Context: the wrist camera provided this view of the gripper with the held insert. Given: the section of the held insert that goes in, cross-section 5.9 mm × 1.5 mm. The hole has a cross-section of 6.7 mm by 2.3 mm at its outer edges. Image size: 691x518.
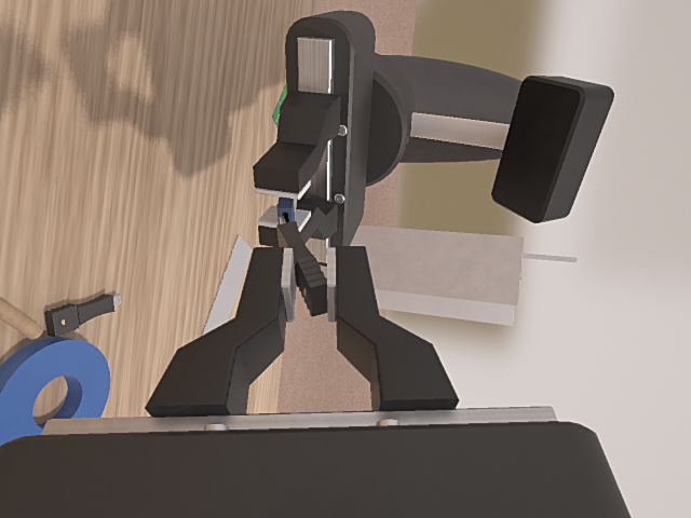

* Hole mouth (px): (285, 220)
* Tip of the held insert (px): (281, 223)
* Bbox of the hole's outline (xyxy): [281, 212, 289, 227]
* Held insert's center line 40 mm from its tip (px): (319, 299)
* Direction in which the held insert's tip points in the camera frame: [-0.37, -0.59, 0.72]
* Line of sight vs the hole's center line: 35°

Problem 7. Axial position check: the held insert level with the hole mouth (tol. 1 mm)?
No
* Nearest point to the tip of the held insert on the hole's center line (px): (283, 237)
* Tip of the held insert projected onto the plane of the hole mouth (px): (284, 205)
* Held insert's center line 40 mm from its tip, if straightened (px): (270, 307)

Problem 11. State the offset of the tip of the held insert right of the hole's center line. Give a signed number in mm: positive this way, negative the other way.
-1

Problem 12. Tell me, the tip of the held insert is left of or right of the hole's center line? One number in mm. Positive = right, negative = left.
-1

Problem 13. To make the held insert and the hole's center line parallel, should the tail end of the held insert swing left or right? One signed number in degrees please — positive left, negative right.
19

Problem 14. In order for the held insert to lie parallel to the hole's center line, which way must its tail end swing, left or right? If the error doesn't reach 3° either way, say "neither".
Left

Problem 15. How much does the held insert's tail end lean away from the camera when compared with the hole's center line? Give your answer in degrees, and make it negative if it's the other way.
-4

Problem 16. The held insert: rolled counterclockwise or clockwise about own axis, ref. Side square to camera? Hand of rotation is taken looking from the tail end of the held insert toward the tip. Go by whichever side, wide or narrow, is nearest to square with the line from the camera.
Clockwise

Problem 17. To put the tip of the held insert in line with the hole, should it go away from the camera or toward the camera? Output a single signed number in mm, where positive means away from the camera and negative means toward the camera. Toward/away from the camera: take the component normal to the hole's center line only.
6

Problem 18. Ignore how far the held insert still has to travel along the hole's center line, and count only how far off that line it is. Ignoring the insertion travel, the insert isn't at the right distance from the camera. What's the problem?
It's too close to the camera.
